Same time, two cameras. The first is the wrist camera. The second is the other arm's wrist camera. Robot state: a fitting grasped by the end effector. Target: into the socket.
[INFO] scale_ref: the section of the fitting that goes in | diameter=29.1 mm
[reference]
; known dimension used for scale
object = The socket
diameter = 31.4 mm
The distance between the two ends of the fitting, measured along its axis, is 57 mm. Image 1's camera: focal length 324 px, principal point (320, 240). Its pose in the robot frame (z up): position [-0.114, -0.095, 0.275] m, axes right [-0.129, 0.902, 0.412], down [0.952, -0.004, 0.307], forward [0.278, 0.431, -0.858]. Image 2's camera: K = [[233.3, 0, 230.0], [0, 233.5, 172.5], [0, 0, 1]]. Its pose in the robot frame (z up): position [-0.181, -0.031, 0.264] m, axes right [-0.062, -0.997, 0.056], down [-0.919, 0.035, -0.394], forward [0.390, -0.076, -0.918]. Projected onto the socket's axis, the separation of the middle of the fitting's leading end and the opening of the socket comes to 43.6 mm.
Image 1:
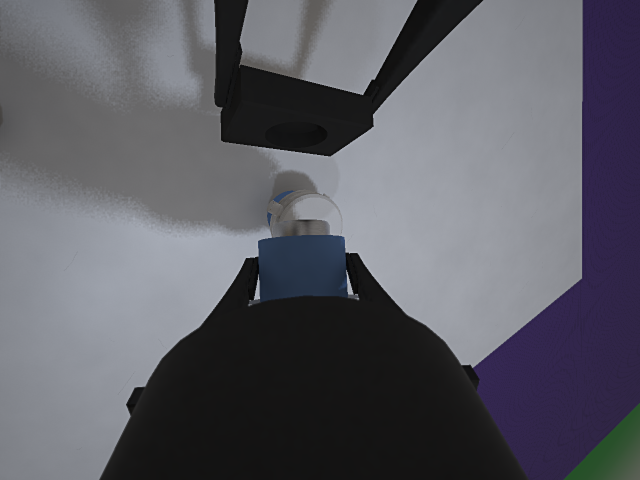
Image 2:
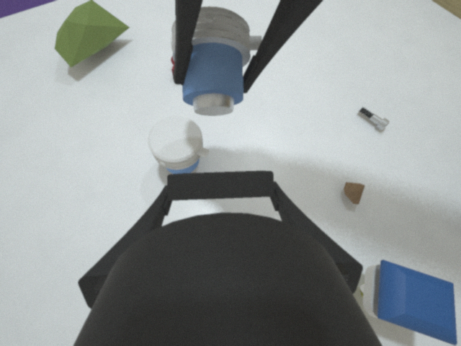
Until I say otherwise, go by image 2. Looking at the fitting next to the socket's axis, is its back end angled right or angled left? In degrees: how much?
0.0°
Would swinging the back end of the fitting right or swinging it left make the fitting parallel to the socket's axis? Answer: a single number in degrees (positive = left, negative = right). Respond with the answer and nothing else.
0.0
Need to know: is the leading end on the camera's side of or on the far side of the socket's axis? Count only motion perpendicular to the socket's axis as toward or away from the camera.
far side
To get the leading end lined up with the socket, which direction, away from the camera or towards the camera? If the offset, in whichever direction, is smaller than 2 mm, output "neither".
towards
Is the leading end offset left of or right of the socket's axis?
left
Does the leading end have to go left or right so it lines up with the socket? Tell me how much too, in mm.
2.8 mm right
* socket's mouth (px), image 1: (296, 136)
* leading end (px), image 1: (300, 223)
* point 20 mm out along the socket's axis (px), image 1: (298, 175)
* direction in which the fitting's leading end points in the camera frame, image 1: [-0.05, -0.99, 0.09]
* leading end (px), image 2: (213, 111)
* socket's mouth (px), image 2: (219, 172)
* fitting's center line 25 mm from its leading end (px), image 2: (212, 76)
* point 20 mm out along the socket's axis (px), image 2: (218, 143)
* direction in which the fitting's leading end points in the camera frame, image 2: [0.03, 1.00, 0.02]
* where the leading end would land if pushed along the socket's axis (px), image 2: (215, 172)
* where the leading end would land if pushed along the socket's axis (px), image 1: (297, 140)
